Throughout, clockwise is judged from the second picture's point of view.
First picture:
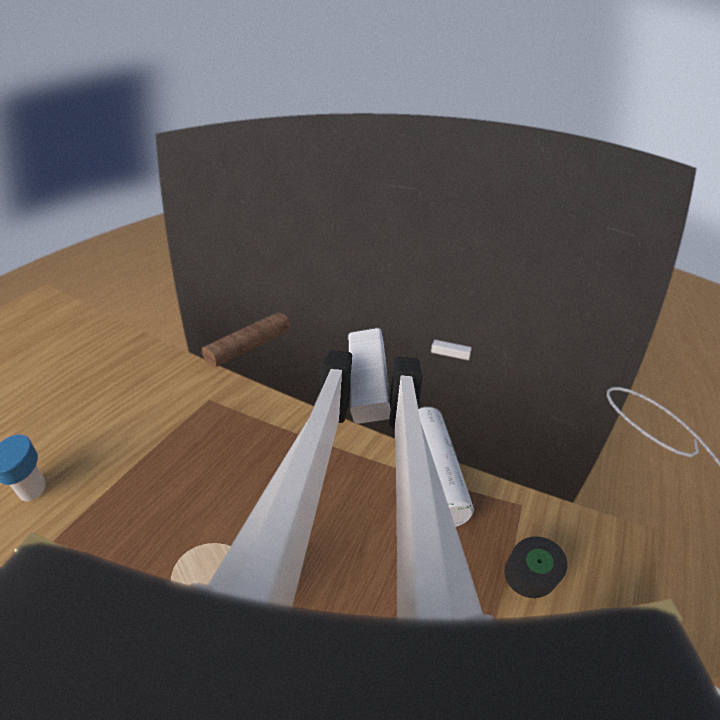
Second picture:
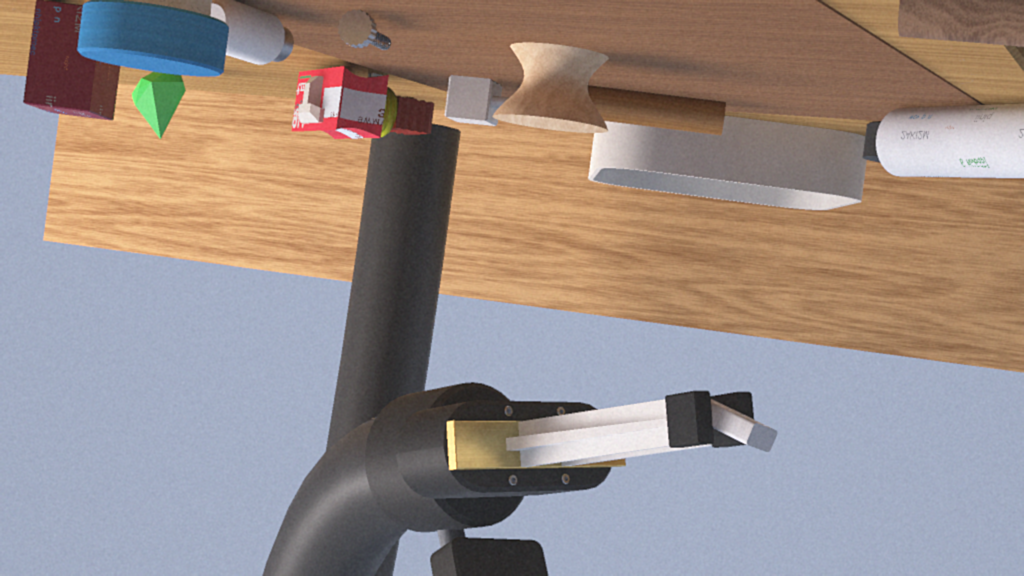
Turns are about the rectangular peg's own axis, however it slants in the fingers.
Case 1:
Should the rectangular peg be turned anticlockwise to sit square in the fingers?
yes
